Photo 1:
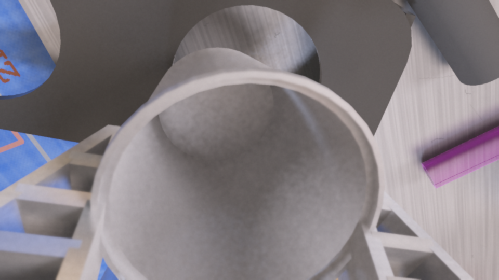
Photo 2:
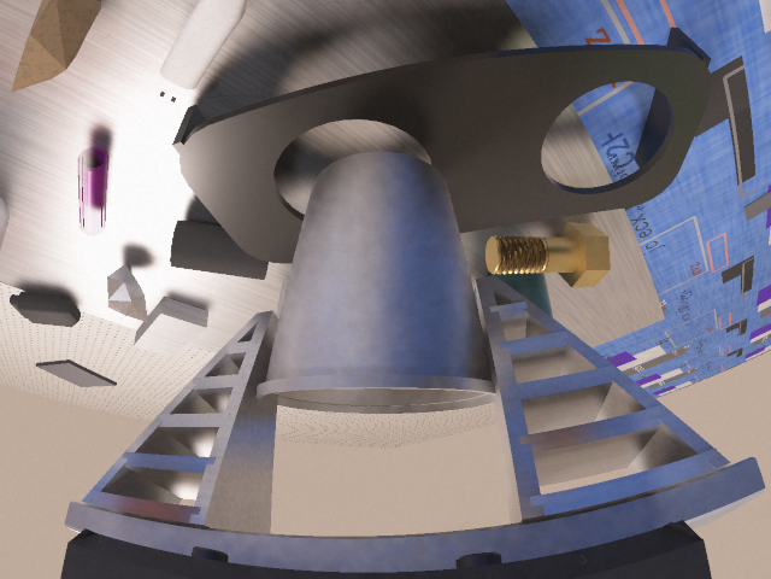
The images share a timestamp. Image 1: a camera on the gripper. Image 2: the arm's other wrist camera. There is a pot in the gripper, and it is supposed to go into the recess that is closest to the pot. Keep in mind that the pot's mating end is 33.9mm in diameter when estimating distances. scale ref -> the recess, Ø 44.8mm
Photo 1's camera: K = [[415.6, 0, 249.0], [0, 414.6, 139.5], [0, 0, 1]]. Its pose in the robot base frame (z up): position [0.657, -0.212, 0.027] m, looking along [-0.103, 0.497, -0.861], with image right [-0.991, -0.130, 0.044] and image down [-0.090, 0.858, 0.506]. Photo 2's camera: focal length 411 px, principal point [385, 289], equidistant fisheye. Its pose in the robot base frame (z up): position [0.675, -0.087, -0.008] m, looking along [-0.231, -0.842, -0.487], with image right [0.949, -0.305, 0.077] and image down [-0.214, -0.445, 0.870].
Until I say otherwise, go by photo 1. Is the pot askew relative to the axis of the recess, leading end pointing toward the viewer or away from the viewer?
Away
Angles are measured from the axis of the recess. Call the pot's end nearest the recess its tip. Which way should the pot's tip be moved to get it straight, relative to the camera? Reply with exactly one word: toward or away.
toward
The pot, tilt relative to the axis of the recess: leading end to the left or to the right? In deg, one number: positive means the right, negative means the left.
-7
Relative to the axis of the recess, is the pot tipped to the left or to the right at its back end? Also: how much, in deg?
7° right
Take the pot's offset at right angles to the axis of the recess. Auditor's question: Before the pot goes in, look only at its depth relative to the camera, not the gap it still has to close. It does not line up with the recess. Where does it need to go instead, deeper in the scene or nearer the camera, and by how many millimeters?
Nearer the camera, 3.0 mm
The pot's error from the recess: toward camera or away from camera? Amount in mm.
Away from camera, 3.0 mm.
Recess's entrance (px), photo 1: [247, 81]
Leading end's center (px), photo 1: [217, 108]
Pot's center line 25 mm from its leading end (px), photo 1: [227, 147]
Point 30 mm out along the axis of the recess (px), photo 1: [252, 130]
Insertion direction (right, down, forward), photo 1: [-0.04, -0.51, 0.86]
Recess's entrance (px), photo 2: [353, 183]
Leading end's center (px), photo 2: [380, 195]
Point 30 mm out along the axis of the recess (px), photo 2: [357, 274]
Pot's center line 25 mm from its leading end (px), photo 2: [379, 288]
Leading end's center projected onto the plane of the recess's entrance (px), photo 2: [377, 165]
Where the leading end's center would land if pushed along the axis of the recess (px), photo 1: [217, 91]
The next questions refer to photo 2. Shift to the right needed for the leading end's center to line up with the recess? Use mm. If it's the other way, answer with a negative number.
-6.8
